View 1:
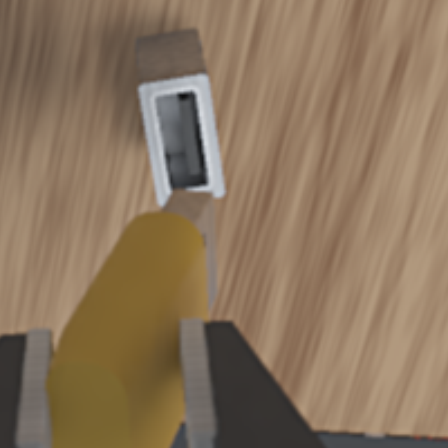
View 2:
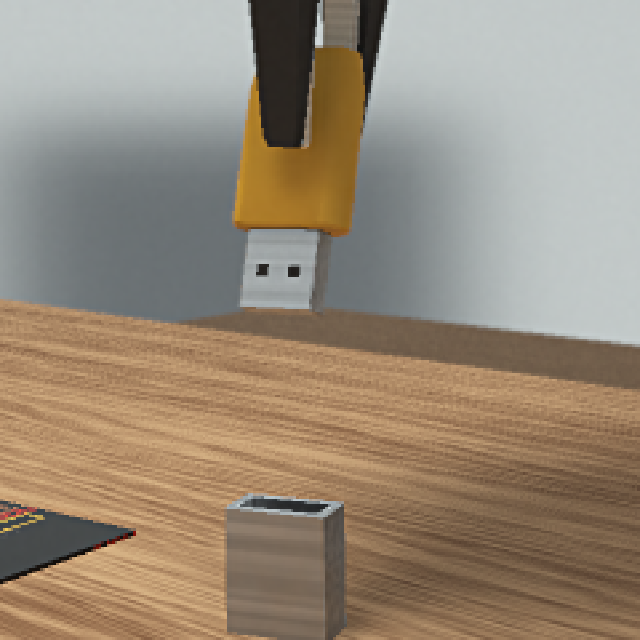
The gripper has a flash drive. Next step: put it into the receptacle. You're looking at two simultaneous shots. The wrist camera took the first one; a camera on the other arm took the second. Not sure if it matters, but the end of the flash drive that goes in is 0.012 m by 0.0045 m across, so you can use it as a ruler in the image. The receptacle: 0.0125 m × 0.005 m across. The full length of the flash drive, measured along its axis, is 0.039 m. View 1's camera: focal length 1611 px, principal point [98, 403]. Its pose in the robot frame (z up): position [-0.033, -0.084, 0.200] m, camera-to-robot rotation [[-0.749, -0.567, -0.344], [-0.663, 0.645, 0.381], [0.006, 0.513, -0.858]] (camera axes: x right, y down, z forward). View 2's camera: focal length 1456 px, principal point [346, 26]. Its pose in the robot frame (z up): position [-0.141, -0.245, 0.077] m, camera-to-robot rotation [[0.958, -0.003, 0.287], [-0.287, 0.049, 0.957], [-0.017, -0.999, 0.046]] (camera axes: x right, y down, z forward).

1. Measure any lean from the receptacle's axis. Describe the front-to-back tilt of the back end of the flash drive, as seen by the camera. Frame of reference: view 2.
Leaning away from the camera

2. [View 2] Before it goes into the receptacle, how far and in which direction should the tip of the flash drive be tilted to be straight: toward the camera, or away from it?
15° away from the camera

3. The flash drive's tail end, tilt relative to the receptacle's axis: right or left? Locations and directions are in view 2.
Right

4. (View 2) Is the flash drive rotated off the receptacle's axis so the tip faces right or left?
Left

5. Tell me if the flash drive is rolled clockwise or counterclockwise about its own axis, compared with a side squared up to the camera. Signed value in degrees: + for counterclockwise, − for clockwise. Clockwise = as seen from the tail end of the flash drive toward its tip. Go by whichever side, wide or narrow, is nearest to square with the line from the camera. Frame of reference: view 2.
-30

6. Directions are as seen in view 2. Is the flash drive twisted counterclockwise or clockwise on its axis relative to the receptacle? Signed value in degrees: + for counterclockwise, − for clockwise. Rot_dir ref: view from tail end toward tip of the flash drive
-6
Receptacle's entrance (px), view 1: [182, 141]
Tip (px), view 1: [195, 241]
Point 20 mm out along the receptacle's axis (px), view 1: [191, 209]
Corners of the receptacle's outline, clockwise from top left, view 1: [153, 96], [195, 89], [210, 185], [169, 192]
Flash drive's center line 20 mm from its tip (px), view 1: [147, 333]
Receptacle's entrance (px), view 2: [284, 505]
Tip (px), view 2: [281, 312]
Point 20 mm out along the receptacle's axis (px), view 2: [282, 366]
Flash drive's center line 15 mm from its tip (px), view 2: [293, 211]
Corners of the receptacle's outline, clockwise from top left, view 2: [238, 506], [253, 497], [330, 504], [317, 514]
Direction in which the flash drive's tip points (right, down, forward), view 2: [-0.11, 0.95, -0.30]
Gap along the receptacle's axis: 27.8 mm
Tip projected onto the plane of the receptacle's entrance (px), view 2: [283, 505]
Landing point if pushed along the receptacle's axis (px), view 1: [182, 142]
